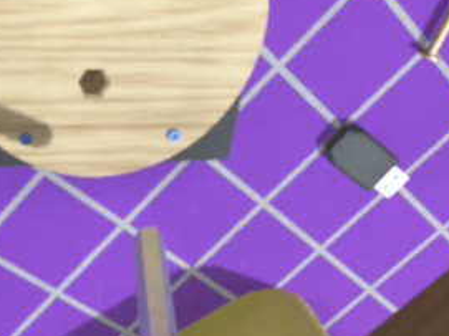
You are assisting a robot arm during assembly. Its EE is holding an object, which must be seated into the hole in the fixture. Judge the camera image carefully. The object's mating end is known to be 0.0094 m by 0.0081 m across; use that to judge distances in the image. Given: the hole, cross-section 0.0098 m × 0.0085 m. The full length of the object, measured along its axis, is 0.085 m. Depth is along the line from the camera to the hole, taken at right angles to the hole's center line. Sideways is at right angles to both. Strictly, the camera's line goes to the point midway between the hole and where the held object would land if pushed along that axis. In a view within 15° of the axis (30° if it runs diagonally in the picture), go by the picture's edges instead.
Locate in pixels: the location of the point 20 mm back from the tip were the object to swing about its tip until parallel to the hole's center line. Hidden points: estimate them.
(165, 277)
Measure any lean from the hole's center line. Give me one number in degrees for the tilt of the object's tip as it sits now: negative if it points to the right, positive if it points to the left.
-9°
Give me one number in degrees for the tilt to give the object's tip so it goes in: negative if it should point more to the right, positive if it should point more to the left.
+9°
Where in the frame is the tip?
(148, 237)
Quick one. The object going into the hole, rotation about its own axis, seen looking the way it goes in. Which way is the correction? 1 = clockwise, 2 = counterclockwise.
1
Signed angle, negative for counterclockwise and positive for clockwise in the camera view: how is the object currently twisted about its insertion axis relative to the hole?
-6°
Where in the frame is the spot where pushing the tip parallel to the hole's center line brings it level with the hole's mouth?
(118, 170)
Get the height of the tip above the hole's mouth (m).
0.0416
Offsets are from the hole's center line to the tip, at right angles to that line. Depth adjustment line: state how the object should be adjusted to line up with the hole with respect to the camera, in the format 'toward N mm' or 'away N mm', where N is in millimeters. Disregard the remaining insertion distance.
toward 34.1 mm
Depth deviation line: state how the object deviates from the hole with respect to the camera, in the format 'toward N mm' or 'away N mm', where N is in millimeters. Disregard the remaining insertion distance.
away 34.1 mm
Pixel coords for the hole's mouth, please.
(93, 83)
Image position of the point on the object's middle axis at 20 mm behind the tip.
(152, 274)
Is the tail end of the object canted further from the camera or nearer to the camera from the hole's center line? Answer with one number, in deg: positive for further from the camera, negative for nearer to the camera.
-8
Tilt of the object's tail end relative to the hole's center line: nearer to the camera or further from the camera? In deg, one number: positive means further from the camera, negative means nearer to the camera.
-8
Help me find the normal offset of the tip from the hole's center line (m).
0.0345
